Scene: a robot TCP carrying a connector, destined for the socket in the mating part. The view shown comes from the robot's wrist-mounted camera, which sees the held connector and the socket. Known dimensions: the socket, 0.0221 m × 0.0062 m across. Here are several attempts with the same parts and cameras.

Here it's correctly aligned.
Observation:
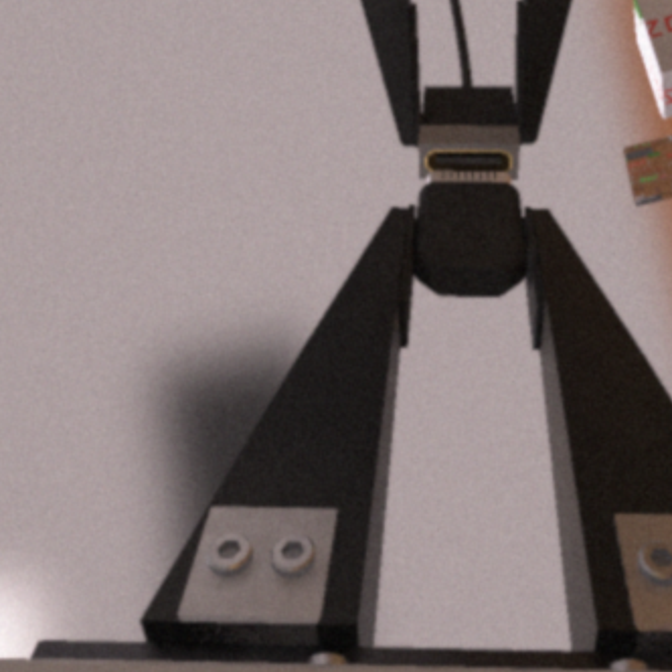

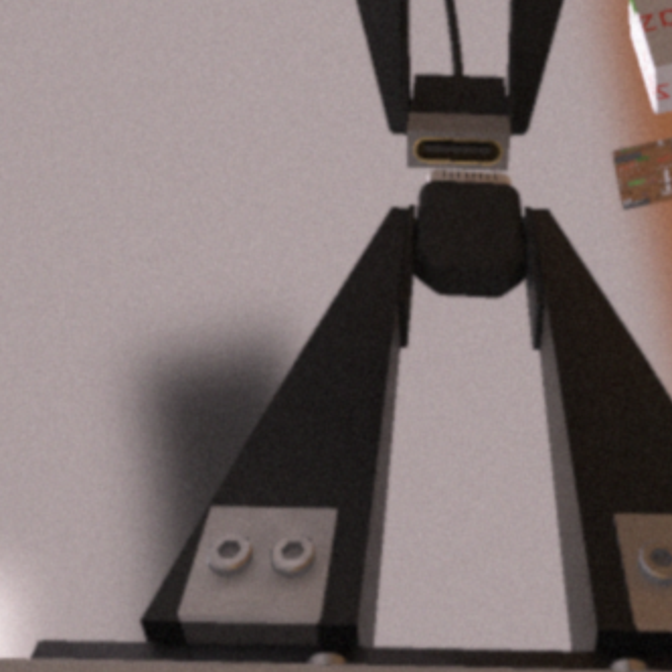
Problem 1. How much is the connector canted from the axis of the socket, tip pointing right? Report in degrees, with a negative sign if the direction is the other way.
0
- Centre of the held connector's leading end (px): (469, 180)

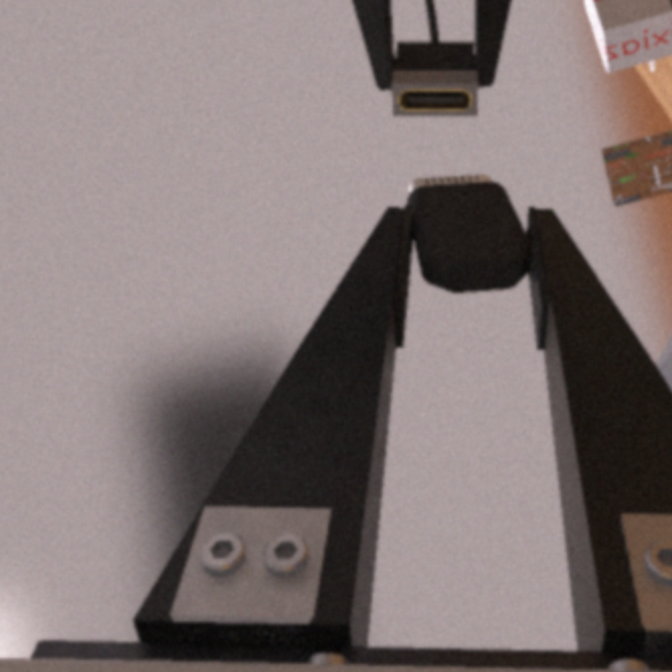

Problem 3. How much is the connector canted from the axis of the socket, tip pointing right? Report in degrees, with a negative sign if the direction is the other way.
-8
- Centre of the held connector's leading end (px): (450, 185)

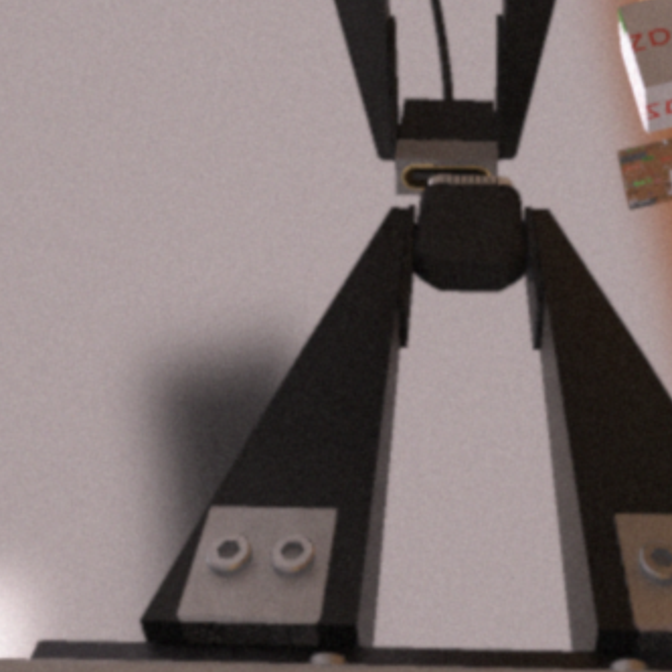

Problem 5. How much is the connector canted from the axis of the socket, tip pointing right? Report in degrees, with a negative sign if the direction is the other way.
1
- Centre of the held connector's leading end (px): (470, 185)

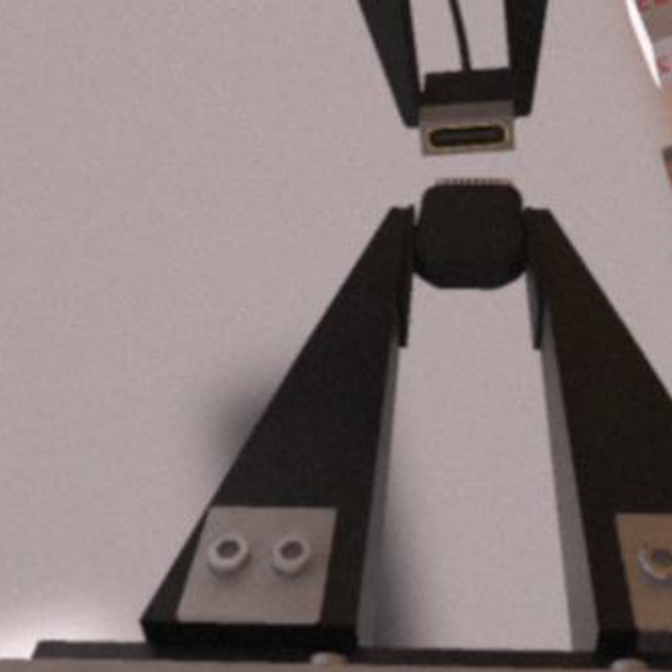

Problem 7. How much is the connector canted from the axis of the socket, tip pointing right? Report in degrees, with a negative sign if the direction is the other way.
1
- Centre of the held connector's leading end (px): (472, 187)

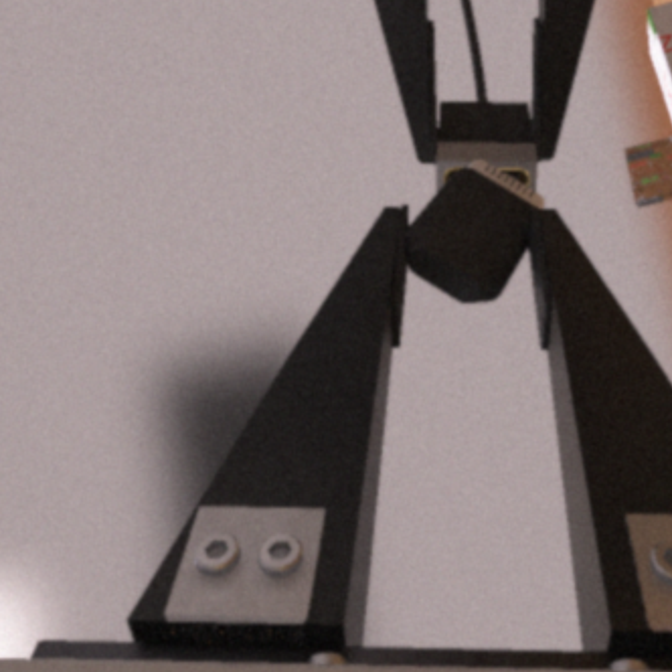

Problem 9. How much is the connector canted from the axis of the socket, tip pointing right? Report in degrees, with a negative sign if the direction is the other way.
20
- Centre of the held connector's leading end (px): (507, 185)

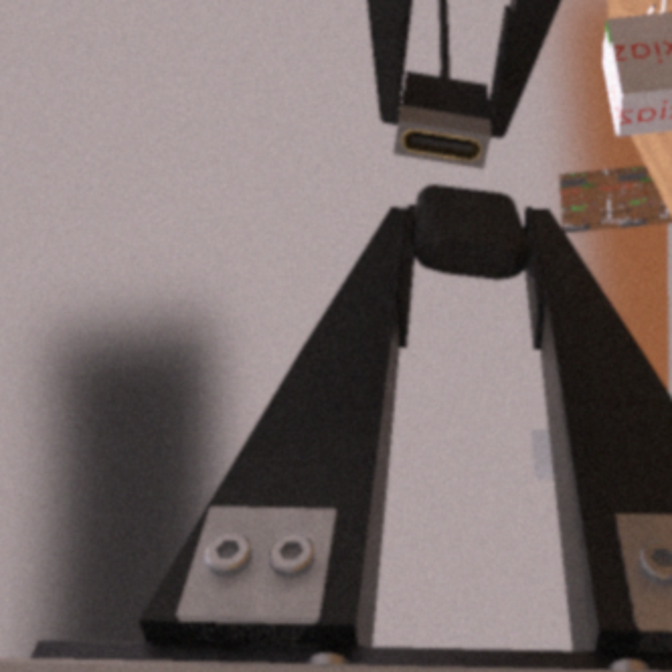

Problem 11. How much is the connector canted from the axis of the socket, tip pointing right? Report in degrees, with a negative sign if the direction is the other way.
-2
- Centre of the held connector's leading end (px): (463, 197)

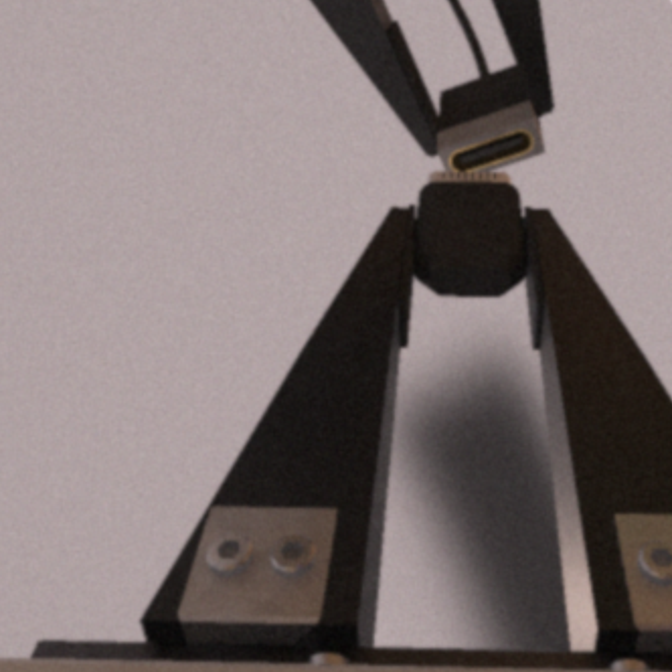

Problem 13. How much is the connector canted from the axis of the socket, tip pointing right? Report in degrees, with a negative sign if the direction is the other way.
0
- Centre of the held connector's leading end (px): (469, 180)
